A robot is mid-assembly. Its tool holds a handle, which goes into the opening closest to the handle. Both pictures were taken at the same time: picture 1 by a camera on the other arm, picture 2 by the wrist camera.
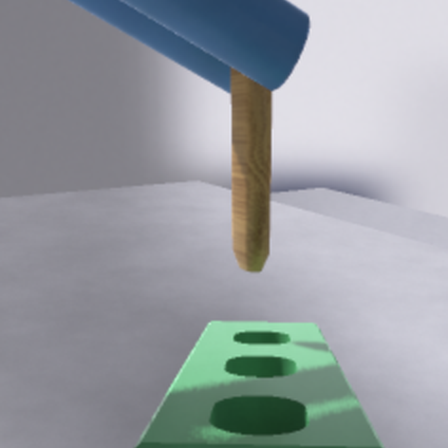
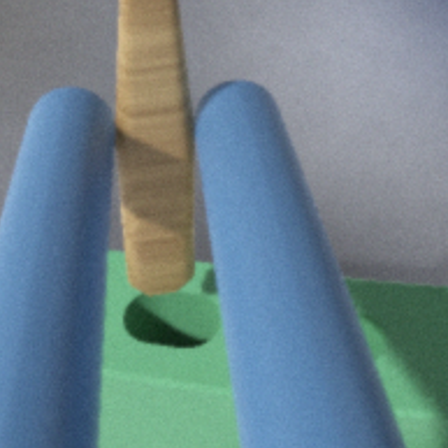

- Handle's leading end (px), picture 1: (250, 269)
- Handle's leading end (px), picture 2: (161, 286)
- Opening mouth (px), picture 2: (171, 318)
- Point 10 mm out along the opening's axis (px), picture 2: (164, 289)
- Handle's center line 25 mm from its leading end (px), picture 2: (158, 202)
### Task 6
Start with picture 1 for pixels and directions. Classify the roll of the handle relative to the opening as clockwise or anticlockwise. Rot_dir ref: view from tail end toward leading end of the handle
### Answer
Anticlockwise
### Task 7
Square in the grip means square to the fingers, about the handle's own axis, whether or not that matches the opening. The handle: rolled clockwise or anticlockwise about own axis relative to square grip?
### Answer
Anticlockwise
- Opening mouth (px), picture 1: (261, 337)
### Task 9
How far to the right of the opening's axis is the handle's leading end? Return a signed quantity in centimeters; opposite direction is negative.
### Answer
-0.28
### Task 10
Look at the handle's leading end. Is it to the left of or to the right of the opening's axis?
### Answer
Left
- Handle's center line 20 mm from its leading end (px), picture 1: (251, 172)
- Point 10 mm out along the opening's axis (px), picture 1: (262, 293)
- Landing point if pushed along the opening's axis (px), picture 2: (173, 330)
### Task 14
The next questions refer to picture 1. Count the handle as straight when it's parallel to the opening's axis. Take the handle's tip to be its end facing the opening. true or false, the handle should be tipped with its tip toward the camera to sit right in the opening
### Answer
true
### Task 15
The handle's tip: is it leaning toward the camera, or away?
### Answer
away
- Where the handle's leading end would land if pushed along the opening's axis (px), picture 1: (249, 338)
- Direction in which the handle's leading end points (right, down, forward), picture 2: [0.02, 0.78, 0.63]
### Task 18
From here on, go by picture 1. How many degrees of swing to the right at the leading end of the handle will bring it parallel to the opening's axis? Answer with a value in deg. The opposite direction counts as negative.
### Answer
0
